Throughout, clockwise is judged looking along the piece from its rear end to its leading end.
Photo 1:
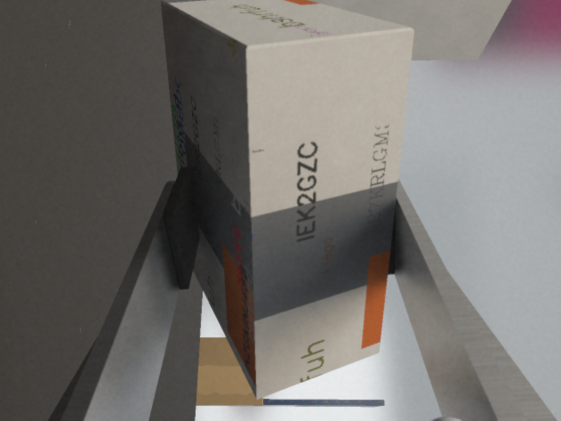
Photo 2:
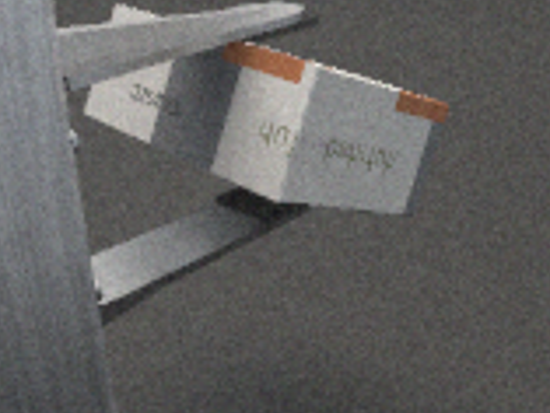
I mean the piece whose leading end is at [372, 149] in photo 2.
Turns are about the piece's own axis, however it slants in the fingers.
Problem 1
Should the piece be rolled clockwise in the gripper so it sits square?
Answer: Yes
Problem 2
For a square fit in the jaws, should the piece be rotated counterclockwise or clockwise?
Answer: Clockwise
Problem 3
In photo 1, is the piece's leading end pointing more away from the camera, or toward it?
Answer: Away
